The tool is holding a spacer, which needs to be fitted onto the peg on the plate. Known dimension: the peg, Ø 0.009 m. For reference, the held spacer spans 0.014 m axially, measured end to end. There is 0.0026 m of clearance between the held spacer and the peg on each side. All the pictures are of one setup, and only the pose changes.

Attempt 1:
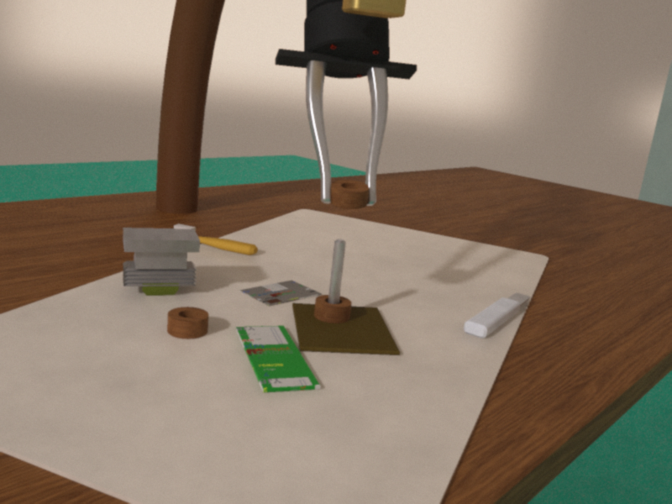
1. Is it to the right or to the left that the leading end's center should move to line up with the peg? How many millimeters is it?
3 mm left
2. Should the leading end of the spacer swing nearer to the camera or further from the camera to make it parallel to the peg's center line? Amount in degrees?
9° nearer
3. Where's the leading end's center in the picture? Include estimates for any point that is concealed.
(348, 202)
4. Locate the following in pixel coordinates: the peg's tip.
(340, 239)
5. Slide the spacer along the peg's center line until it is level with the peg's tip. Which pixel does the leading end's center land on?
(344, 239)

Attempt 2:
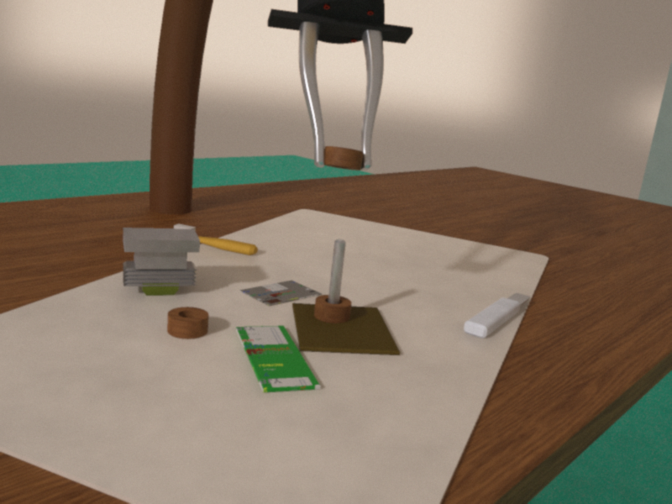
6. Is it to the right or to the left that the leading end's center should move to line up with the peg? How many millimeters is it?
5 mm right
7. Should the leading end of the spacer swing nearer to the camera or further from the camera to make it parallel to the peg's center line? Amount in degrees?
12° further
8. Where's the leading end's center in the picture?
(341, 167)
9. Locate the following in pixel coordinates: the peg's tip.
(340, 239)
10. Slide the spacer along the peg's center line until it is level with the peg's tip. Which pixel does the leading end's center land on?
(333, 239)
